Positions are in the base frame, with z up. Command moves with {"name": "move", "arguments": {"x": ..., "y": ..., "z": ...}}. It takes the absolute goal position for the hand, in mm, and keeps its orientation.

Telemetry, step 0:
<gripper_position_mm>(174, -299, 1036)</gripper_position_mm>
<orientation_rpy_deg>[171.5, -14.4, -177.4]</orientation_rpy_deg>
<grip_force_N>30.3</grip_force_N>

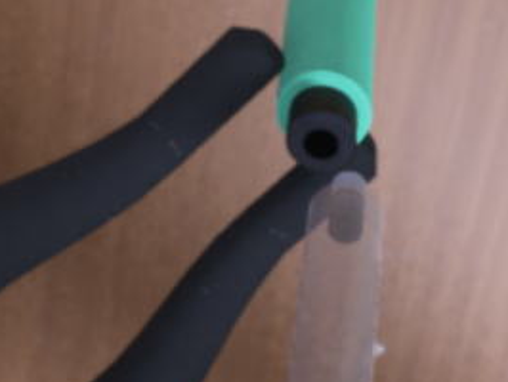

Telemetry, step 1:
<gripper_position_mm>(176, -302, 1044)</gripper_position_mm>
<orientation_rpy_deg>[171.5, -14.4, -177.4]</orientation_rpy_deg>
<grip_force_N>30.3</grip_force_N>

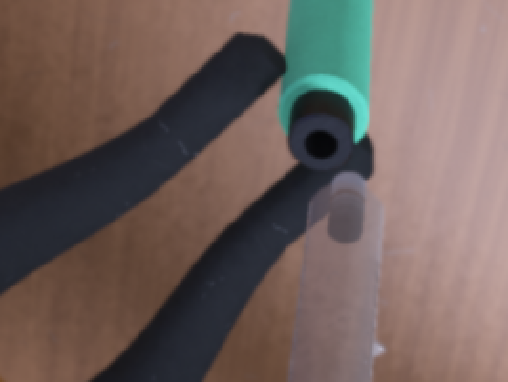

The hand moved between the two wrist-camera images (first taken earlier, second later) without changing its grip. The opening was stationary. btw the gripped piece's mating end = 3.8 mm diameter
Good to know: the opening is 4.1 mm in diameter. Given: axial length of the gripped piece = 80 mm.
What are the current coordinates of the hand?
(176, -302, 1044)

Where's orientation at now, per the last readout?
[171.5, -14.4, -177.4]
